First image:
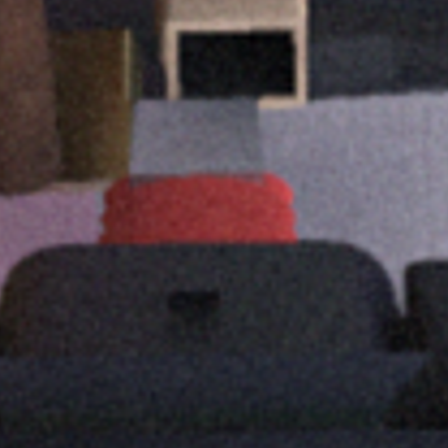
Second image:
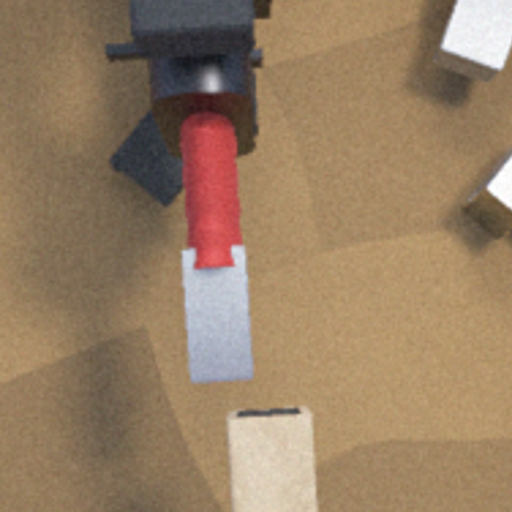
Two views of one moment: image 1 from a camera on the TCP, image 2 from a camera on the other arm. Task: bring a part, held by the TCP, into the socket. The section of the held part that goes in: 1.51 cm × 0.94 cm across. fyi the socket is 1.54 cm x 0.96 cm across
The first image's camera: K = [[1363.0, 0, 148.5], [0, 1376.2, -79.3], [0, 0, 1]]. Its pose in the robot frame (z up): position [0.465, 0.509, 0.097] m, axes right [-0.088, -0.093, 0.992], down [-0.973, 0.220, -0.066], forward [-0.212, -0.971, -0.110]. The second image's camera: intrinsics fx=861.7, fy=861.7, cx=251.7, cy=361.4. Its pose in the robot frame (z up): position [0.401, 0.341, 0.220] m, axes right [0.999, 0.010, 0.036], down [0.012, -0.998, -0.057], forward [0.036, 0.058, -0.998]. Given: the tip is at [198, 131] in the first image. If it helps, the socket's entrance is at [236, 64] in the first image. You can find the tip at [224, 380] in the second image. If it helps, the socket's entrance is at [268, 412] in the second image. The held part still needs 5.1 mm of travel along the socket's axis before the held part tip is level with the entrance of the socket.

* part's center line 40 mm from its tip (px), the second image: [207, 130]
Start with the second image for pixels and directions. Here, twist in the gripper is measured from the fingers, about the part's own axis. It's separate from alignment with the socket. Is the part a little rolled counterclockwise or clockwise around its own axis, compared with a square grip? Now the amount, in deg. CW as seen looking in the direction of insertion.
0 degrees
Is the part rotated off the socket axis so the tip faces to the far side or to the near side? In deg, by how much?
near side, 1 degree
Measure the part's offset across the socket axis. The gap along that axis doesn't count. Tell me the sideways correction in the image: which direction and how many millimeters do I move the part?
Right, 7 mm
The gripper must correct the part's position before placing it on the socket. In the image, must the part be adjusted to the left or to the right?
To the right
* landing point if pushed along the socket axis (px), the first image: [197, 115]
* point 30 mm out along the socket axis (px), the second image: [257, 216]
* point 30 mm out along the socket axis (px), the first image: [247, 172]
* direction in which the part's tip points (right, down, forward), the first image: [0.04, -0.29, 0.96]
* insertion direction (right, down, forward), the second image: [0.06, 1.00, 0.01]
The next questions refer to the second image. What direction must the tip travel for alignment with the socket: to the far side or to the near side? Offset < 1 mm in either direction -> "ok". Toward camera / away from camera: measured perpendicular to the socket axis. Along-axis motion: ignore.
near side
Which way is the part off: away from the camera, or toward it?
away
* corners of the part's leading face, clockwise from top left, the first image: [140, 100], [254, 98], [255, 162], [143, 164]
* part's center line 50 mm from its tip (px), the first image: [196, 370]
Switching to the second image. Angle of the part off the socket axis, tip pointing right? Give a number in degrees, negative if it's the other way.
0
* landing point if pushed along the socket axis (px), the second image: [225, 412]
